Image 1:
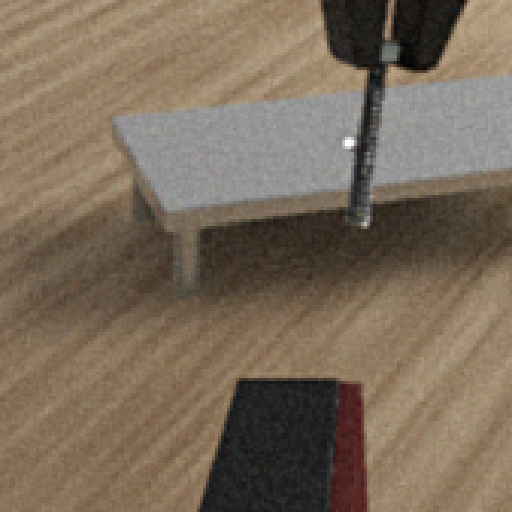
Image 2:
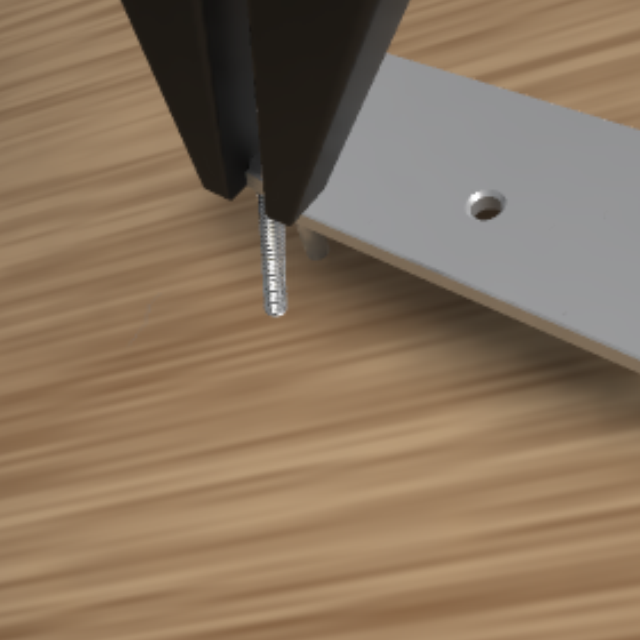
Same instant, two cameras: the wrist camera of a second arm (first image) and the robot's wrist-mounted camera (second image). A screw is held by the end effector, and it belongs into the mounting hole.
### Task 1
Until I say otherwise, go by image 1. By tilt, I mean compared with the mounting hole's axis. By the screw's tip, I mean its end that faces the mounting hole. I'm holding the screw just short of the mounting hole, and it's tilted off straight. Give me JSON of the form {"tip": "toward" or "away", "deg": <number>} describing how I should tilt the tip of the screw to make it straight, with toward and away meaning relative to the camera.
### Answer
{"tip": "away", "deg": 14}

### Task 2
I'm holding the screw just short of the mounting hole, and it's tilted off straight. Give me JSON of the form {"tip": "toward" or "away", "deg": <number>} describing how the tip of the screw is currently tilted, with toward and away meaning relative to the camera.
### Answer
{"tip": "toward", "deg": 14}

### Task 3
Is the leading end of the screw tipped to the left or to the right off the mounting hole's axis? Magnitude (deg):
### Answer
5° left

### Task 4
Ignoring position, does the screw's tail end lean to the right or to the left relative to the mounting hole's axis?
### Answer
Right

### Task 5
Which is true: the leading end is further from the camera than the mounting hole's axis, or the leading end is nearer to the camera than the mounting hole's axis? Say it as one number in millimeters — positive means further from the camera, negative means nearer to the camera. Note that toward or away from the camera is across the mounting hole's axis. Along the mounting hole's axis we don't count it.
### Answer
-42
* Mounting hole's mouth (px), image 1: (362, 145)
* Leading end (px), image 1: (356, 222)
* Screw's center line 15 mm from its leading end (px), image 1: (368, 134)
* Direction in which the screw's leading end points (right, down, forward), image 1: [-0.14, 0.98, 0.12]
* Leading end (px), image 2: (275, 309)
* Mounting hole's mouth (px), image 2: (485, 205)
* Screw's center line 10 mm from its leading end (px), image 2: (273, 267)
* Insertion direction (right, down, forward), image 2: [0.28, 0.44, 0.85]
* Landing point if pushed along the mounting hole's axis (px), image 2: (283, 327)
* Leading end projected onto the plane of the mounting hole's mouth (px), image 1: (354, 250)

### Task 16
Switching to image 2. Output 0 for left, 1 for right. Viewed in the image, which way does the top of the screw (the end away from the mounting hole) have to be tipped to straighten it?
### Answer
0

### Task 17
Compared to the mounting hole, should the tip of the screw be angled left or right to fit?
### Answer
Right.
